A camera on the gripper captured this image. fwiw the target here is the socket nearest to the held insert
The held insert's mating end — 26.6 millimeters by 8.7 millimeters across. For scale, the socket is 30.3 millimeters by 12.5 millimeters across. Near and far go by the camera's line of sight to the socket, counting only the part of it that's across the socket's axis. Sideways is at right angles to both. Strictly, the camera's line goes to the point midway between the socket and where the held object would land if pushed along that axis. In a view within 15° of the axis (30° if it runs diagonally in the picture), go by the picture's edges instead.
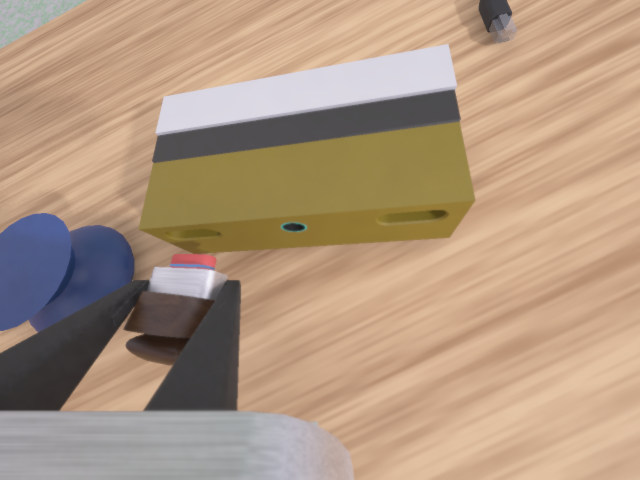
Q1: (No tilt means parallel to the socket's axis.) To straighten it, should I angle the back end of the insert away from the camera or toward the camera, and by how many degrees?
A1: Toward the camera, 4 degrees

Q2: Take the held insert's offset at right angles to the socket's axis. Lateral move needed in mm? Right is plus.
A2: -2 mm

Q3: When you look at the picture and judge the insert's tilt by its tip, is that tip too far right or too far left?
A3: The tip is too far right.

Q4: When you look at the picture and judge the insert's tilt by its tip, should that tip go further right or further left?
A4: The tip should go further left.
